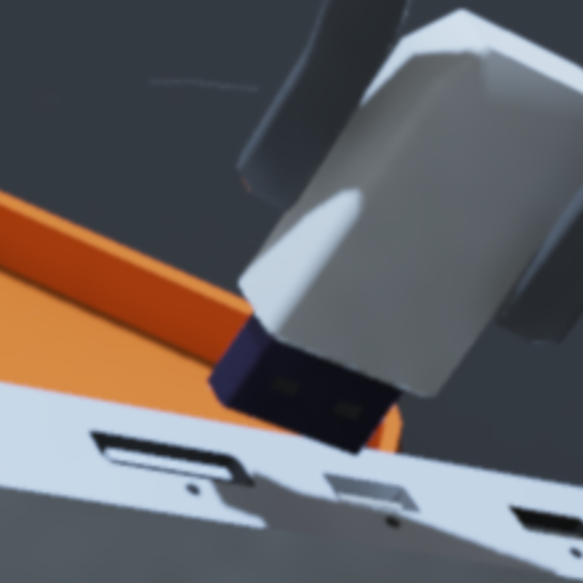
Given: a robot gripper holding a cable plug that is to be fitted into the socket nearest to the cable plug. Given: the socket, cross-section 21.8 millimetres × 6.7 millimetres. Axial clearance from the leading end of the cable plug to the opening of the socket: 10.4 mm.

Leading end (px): (282, 419)
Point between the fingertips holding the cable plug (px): (394, 260)
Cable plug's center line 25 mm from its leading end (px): (400, 249)
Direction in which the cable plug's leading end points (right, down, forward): [-0.53, 0.75, 0.39]
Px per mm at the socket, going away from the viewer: 3.8
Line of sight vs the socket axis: 64°
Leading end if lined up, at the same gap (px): (210, 388)
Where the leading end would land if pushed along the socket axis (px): (243, 488)

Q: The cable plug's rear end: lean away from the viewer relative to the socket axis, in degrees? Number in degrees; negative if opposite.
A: 5

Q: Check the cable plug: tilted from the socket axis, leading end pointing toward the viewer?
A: Yes

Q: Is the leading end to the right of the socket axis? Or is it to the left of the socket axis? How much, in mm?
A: 9.0 mm right

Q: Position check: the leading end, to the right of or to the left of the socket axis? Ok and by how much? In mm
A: 9.0 mm right

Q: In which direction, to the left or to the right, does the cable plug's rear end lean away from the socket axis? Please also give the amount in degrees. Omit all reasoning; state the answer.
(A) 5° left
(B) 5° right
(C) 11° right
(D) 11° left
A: B

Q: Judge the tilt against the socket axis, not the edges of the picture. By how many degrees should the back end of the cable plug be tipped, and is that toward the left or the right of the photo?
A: 5°, toward the left.

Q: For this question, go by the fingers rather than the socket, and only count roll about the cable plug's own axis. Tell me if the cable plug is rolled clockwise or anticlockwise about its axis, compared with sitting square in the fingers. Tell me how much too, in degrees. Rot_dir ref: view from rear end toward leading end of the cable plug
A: 26° anticlockwise

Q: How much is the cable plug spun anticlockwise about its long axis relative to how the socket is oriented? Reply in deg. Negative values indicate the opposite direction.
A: -4
